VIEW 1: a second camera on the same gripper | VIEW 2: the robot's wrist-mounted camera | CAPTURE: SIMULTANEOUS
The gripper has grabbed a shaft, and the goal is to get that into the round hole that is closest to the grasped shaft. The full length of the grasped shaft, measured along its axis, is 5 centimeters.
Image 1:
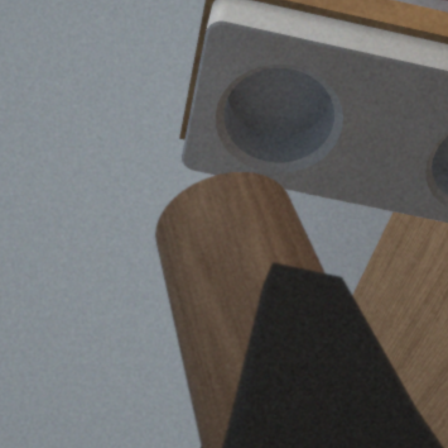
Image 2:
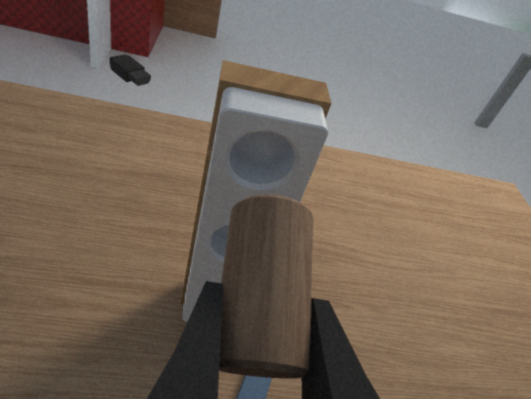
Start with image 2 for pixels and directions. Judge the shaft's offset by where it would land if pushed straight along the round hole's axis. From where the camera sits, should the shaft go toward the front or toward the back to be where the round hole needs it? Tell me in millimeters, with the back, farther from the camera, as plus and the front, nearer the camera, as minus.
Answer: +10.8 mm
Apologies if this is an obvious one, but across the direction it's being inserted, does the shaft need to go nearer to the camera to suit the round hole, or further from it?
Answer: further
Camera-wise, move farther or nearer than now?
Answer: Farther
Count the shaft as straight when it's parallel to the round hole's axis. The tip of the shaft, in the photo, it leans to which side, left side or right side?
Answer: right
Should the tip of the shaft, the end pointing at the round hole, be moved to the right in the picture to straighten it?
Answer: No
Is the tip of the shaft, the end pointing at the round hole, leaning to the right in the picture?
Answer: Yes
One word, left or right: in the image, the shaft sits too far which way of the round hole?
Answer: right
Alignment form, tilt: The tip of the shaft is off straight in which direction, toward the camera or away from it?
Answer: The tip is off straight by 18° toward the camera.
